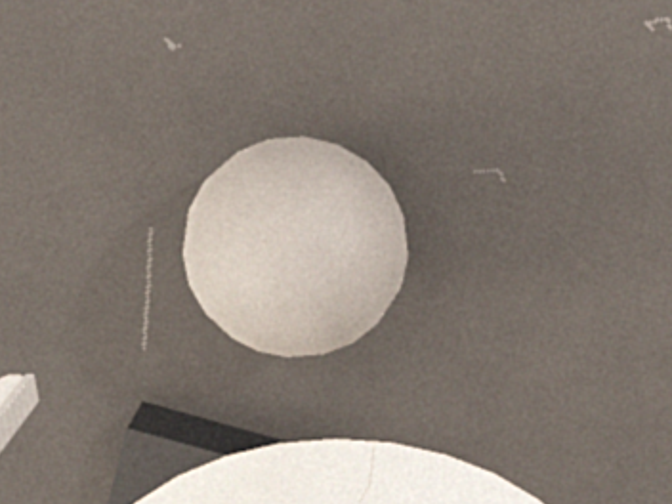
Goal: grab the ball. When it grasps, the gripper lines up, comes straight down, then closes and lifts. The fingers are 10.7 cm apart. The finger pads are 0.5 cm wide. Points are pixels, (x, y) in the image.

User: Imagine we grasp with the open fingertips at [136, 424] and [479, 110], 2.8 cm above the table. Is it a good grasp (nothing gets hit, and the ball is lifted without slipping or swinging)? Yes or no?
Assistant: Yes
